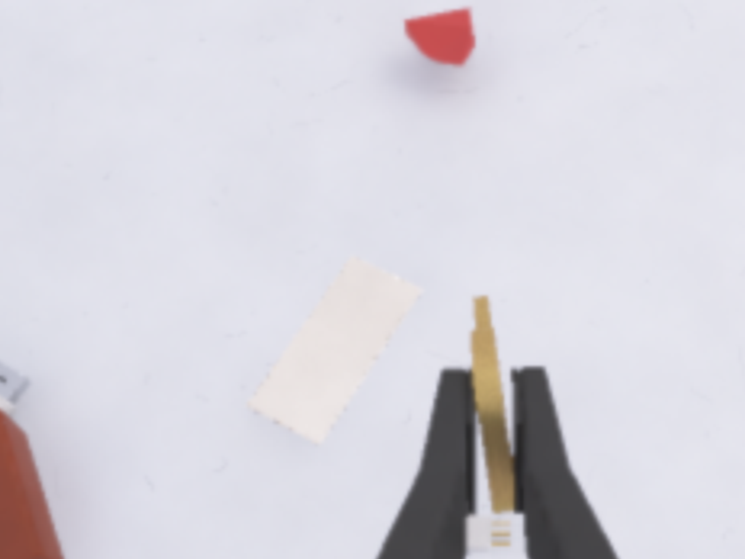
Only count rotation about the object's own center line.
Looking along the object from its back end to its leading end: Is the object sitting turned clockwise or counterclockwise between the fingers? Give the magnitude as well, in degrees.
6 degrees counterclockwise

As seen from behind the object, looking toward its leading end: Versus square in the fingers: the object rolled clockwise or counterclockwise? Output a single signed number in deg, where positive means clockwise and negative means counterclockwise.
-6
